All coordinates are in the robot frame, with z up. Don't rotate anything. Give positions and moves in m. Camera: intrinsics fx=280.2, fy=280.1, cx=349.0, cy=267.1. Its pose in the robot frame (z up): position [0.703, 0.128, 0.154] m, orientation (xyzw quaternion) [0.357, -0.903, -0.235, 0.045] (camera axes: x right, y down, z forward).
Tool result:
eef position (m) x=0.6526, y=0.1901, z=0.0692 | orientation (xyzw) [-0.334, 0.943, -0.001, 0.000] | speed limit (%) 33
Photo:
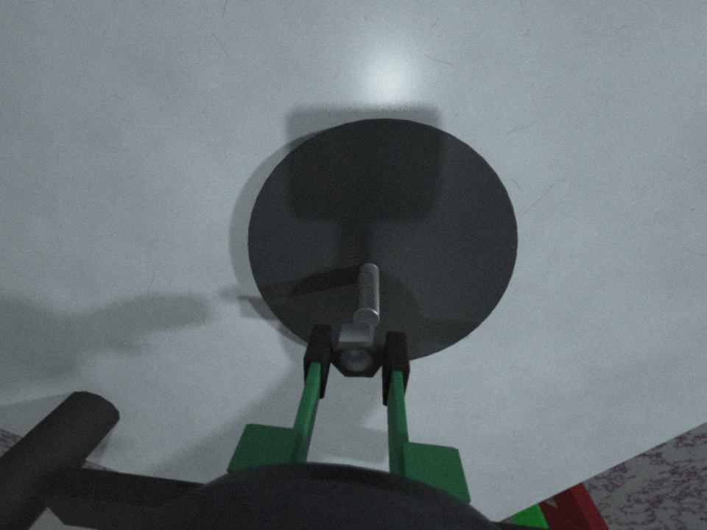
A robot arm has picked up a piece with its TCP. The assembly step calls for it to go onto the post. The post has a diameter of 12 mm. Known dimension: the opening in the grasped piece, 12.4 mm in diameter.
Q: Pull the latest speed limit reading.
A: 33%
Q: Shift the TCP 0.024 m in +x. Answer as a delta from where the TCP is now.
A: x=0.0240, y=0.0000, z=0.0000
